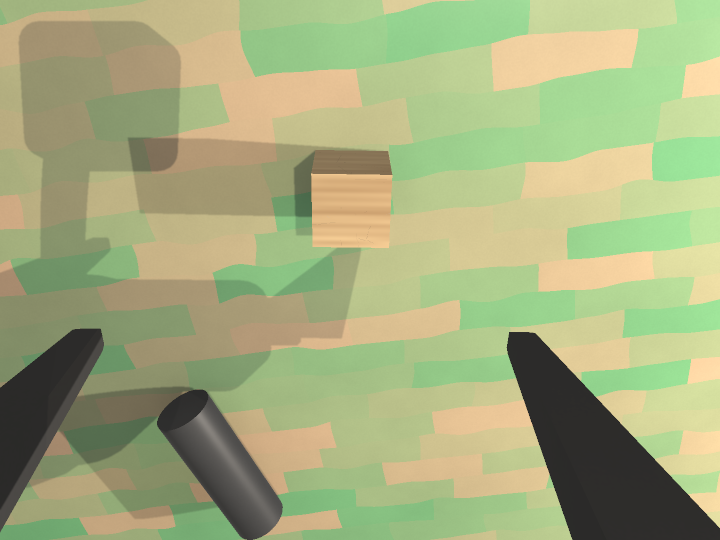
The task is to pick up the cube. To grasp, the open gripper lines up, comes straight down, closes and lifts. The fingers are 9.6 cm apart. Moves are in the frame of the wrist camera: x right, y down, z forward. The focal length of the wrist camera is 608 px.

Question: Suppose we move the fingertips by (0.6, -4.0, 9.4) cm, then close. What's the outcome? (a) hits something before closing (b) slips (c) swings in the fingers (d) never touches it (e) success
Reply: d

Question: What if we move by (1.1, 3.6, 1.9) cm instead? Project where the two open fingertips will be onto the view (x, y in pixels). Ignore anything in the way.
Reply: (174, 465) and (531, 466)

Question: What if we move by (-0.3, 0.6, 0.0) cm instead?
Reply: (90, 362) and (495, 365)

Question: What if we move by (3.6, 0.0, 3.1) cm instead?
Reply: (273, 324) and (606, 327)

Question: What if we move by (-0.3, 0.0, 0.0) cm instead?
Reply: (89, 336) and (495, 339)

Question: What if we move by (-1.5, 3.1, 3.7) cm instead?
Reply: (106, 428) and (429, 429)

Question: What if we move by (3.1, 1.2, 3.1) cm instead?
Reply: (256, 364) and (588, 367)
